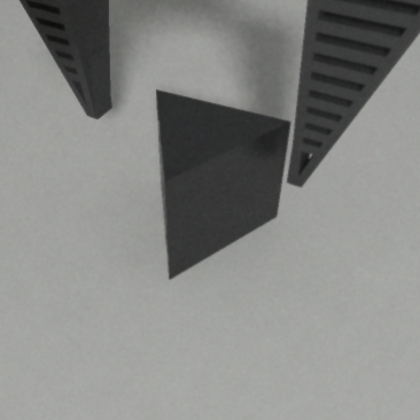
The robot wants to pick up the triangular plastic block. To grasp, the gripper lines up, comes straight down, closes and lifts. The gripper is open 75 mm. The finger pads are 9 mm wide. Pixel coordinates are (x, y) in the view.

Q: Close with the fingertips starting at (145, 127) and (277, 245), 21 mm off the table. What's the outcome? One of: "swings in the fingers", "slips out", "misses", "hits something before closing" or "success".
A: success
